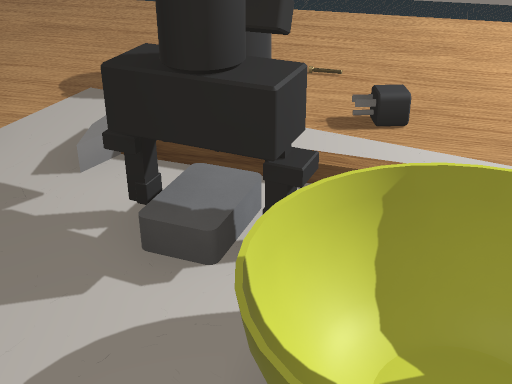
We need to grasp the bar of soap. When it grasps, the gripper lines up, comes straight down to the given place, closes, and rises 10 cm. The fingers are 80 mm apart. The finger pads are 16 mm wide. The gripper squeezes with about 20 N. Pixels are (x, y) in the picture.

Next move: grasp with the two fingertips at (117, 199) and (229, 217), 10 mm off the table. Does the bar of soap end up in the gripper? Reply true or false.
false
